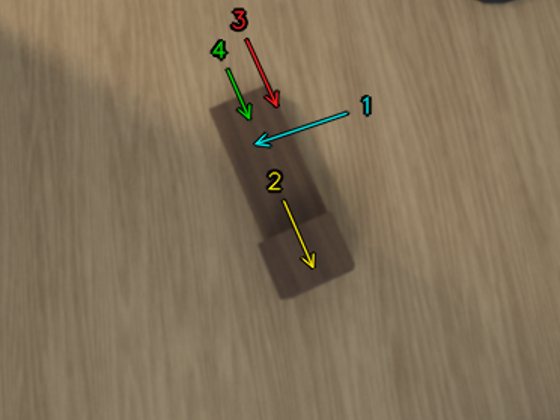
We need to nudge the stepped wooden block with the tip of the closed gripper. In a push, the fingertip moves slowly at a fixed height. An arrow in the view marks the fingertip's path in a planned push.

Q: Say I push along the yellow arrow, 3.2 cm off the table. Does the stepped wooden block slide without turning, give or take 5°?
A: Yes
